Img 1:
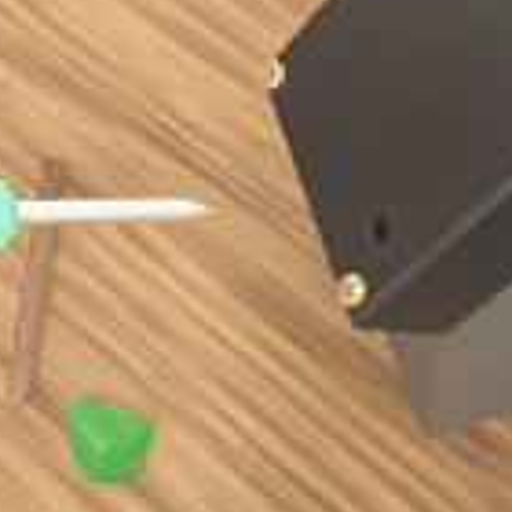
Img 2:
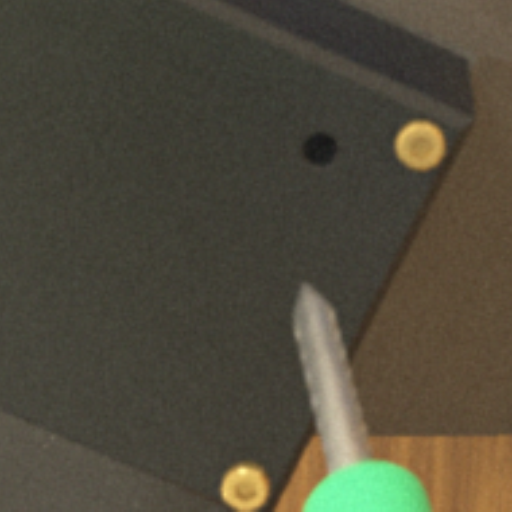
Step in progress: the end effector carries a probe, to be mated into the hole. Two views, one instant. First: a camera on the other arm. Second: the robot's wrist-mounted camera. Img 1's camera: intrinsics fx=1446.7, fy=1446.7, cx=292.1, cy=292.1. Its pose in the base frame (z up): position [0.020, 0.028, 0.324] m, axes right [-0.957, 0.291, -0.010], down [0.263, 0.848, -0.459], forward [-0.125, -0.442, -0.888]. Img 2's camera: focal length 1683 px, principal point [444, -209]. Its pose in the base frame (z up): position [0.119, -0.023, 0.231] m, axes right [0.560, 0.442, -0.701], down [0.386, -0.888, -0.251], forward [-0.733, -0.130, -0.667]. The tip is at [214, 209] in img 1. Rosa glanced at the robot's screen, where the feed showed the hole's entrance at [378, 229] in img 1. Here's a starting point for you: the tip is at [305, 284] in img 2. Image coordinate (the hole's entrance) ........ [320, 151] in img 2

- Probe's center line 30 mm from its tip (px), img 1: [49, 212]
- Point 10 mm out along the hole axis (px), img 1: [339, 225]
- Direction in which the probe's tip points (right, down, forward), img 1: [0.87, -0.04, 0.49]
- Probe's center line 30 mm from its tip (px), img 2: [349, 458]
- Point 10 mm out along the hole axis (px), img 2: [317, 180]
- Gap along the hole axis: 39.2 mm
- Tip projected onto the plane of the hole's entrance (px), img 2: [321, 150]
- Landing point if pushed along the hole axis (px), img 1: [379, 230]
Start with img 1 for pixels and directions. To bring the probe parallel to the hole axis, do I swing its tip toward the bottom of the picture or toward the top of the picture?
Down
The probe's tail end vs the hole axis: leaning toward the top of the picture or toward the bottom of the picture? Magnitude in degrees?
Down, 7.4°
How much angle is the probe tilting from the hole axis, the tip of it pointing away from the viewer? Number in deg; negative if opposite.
-9.5
